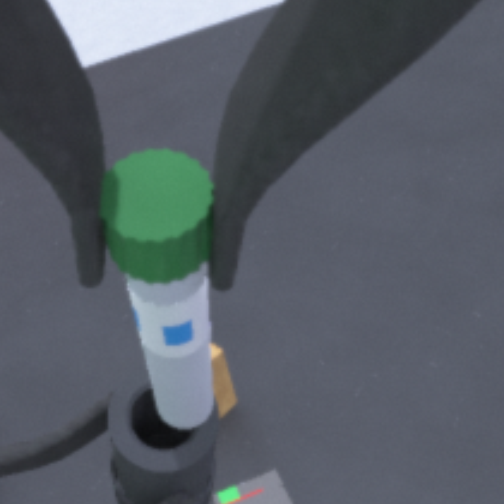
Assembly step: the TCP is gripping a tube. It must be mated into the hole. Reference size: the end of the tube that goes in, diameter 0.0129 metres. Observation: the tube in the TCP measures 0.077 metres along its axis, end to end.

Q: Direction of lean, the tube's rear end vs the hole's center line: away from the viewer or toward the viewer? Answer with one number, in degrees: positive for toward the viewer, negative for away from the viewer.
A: 0
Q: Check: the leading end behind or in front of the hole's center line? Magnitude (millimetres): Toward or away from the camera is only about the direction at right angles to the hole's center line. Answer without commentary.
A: Behind, 2.6 mm
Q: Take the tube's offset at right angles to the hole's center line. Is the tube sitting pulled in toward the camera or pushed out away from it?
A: Pushed out away from the camera, 2.6 mm.
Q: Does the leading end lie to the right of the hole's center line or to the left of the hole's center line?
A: Right
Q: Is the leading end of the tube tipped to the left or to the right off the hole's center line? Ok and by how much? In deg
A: Right, 5 degrees
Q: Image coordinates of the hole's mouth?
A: [163, 415]
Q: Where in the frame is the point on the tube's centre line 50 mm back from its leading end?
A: [169, 291]
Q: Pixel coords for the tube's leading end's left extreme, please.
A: [159, 402]
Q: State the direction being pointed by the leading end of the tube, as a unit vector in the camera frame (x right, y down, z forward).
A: [0.08, 0.56, 0.82]
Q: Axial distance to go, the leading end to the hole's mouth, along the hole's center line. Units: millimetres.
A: 1.7 mm
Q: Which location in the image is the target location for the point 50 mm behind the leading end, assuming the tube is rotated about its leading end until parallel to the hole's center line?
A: [193, 290]
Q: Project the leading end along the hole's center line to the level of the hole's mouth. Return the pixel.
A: [185, 405]
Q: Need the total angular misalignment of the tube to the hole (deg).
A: 5 degrees
